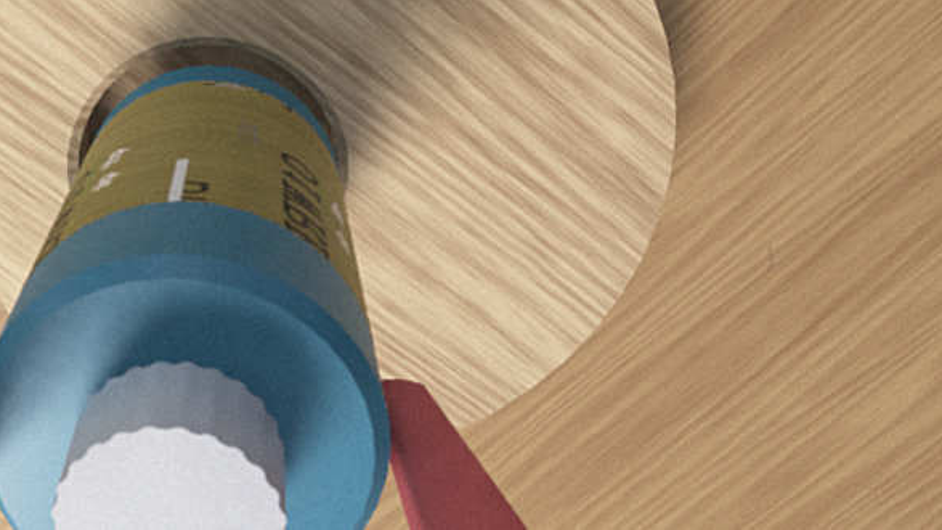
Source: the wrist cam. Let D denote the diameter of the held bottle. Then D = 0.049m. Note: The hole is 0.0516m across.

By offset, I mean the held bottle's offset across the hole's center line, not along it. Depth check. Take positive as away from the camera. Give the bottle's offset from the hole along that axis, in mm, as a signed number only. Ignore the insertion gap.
+1.6

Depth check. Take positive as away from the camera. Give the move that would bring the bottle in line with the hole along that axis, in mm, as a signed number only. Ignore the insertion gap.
-1.6

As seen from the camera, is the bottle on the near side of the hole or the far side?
far

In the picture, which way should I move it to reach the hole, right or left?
left

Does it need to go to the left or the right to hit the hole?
left

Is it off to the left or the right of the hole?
right

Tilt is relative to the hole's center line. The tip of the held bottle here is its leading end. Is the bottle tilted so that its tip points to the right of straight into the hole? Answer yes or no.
yes

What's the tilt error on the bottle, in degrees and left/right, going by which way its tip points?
2° right
